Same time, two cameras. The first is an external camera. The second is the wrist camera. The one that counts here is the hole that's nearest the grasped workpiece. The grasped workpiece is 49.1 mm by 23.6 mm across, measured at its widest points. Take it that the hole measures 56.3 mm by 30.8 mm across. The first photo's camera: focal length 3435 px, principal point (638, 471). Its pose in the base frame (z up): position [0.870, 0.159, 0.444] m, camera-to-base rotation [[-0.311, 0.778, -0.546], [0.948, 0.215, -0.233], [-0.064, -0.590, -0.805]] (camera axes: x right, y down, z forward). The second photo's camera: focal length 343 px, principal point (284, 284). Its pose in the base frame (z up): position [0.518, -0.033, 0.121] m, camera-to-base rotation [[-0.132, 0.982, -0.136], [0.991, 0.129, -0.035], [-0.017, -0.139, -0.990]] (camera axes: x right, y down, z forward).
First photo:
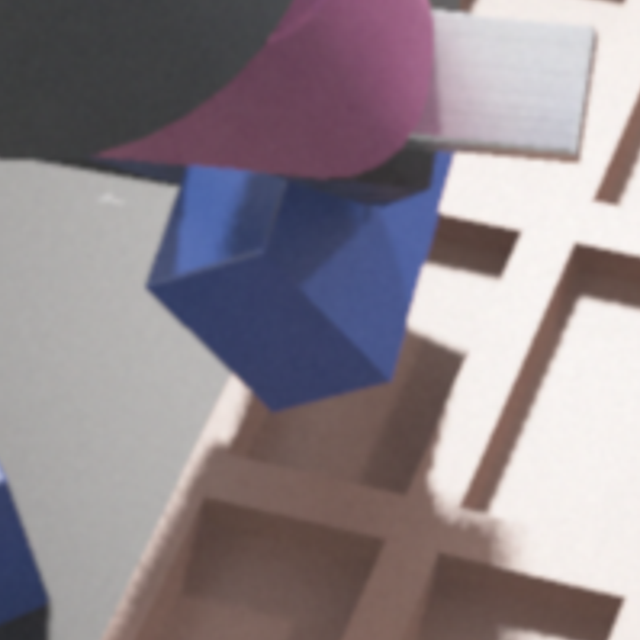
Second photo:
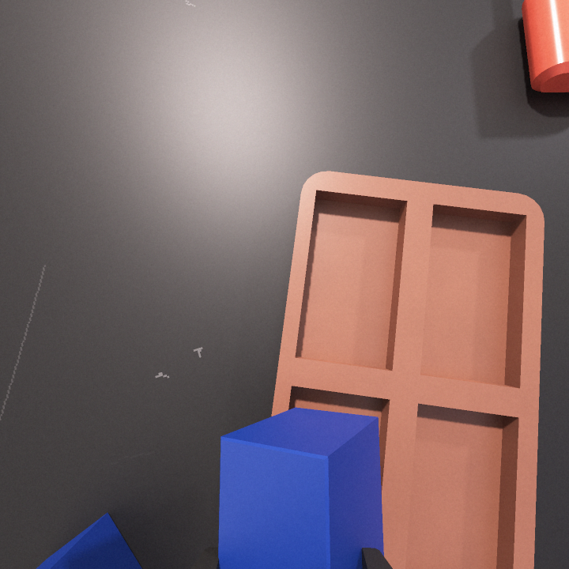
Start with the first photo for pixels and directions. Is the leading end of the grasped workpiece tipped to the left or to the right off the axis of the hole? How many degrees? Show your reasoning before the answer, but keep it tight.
Leading end at (368, 278)
20 mm back along its center line: (293, 200)
If it were straight, that would be at (352, 195)
The difference has a component of 58.1 px to the left
At about 6.48 px/mm, that's 58.1 / 6.48 = 9.0 mm
Its back end leans asin(9.0 / 20) = 27° that way, so its leading end points to the right
So: 27 degrees right
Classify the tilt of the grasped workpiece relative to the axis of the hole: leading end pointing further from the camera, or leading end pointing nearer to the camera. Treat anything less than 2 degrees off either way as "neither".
nearer
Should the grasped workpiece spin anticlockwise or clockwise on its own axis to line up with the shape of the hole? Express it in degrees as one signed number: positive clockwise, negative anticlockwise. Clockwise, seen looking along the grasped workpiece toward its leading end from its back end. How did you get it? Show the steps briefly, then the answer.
Across its leading end, its midline runs from (313, 293) to (425, 262)
Matched to the hole, that would run from (315, 286) to (422, 269)
So it's rolled about 8° anticlockwise
So: 8
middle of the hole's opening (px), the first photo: (377, 339)
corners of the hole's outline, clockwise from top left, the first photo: (351, 193), (524, 230), (406, 495), (225, 453)
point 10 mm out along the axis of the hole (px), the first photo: (370, 300)
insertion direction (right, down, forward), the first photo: [0.06, 0.59, 0.80]
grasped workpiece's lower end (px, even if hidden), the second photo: (337, 510)
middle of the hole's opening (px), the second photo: (330, 488)
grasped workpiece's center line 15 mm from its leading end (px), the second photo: (312, 540)
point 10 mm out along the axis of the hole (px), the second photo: (334, 505)
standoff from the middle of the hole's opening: 14.6 mm
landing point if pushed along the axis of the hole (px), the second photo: (330, 485)
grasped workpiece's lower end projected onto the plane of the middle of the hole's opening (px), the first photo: (380, 335)
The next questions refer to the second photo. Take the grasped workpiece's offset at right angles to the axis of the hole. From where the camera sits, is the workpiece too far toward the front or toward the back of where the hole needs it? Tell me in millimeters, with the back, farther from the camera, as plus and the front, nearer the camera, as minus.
-0.8 mm
